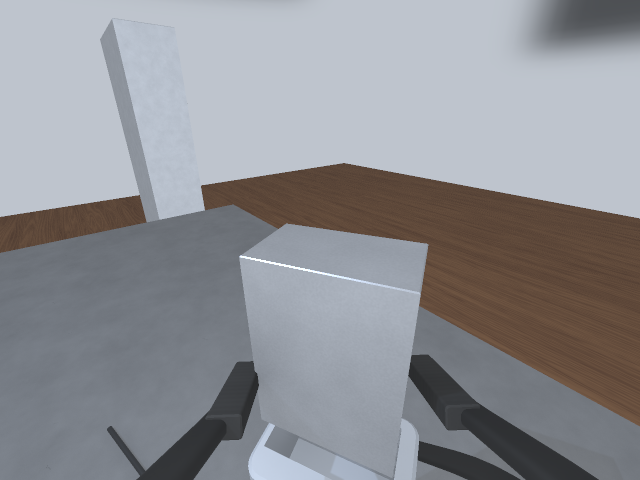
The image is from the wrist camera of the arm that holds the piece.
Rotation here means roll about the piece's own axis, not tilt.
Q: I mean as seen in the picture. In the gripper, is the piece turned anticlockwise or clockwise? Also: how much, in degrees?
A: Clockwise, 25°
